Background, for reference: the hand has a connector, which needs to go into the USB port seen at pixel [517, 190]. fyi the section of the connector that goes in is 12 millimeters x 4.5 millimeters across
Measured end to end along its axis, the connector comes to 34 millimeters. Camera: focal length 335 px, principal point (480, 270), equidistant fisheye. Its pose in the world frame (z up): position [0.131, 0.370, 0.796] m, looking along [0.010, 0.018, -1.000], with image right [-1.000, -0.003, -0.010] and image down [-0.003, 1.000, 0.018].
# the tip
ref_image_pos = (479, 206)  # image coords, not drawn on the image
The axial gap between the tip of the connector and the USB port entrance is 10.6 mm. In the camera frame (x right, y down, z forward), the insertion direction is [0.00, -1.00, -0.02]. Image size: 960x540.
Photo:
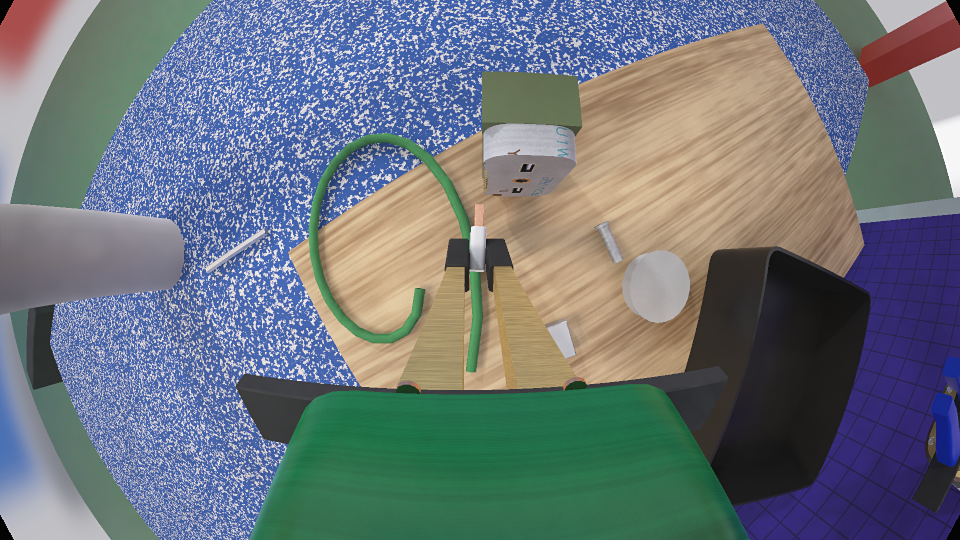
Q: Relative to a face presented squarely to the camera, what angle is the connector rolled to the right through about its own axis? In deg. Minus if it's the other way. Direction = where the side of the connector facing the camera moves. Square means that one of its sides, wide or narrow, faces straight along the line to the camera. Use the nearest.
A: 1
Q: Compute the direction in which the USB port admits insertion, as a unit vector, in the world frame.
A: [0.00, -1.00, 0.00]
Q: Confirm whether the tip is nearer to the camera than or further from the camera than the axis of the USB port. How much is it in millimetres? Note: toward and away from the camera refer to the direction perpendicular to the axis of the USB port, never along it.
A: Hard to tell from this view: somewhere between 12.0 mm nearer and 1.0 mm nearer. A closer look or another angle would help.
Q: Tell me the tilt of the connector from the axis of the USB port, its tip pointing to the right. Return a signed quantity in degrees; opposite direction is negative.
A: 2
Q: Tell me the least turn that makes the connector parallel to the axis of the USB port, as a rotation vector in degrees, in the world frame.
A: [-5, 0, 2]
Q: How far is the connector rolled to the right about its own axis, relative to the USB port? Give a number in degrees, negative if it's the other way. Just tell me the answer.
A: 3
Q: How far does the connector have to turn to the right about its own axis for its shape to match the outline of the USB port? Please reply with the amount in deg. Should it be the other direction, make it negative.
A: -3
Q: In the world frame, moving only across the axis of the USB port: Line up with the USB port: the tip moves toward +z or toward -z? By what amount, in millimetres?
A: Hard to tell from this view: somewhere between 13.0 mm -z and 3.0 mm -z. I'd look again from closer, or from another side.
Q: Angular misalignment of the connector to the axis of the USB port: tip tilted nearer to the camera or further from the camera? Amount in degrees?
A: further, 5 degrees
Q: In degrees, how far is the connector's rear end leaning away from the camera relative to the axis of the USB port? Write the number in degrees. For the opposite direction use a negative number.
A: -5
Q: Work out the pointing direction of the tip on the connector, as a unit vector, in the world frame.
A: [-0.04, -1.00, -0.08]
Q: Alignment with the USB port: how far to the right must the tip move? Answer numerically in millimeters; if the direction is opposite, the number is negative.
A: 20.4
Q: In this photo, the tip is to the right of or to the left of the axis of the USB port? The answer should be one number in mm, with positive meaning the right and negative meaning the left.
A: -20.4
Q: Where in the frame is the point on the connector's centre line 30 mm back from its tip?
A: (476, 263)
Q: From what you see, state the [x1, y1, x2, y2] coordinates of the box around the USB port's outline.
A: [511, 187, 522, 192]
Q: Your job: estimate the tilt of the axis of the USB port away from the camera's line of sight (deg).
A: 77 degrees
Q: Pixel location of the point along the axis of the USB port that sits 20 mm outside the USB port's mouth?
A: (517, 226)
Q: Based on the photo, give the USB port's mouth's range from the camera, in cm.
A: 18.8 cm
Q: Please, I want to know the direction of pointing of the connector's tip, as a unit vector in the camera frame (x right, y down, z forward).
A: [0.05, -1.00, 0.06]
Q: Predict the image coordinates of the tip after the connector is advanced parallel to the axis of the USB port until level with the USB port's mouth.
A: (479, 187)
